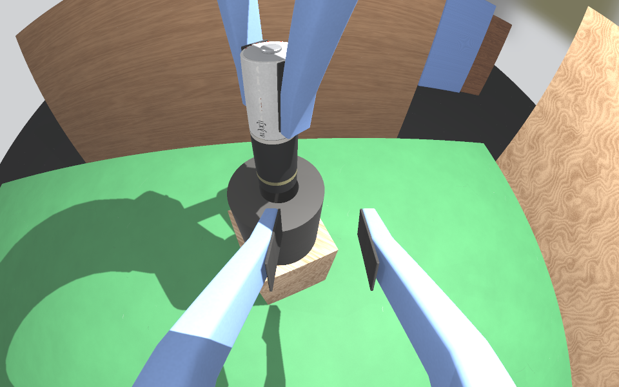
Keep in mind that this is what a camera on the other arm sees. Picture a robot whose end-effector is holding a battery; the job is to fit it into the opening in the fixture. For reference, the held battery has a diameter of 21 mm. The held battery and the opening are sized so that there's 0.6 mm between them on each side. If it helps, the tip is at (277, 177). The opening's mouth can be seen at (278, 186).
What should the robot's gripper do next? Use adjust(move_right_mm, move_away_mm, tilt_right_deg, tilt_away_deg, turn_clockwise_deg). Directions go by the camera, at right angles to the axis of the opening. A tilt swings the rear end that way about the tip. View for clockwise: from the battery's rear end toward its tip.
adjust(0.4, -0.3, 0, 0, 0)

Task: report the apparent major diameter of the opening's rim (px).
40

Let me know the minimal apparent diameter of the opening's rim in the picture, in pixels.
32

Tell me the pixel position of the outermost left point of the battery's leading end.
(258, 179)

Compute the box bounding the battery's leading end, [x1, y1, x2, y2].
[258, 163, 296, 193]

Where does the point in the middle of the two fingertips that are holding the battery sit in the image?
(273, 113)

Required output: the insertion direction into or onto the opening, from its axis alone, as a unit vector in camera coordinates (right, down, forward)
[-0.07, 0.56, 0.82]

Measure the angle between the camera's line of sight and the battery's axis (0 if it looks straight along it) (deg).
38.8

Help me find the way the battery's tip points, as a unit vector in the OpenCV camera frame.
[-0.07, 0.56, 0.82]

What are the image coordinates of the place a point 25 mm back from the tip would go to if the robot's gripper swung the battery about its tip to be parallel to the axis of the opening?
(275, 143)

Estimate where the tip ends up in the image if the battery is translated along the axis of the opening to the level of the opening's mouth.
(278, 186)

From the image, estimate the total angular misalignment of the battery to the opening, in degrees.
0.0
